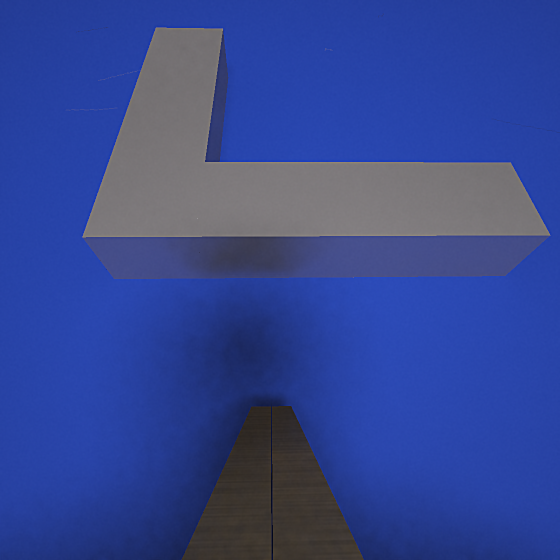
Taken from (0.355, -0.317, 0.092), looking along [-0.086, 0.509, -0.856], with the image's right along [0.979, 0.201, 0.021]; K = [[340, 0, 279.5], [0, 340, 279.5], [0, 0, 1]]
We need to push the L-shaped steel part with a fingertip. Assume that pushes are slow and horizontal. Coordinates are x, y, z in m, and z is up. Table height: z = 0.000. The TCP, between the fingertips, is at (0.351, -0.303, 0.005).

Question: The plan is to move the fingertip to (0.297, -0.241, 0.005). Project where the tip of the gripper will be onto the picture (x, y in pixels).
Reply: (154, 192)

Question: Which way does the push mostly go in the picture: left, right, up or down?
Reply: up

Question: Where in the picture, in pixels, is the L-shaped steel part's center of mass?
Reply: (252, 169)

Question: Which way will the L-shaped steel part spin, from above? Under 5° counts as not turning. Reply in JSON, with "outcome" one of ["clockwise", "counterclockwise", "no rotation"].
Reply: {"outcome": "clockwise"}

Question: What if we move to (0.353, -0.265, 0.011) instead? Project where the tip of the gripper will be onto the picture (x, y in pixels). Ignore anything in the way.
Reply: (303, 271)
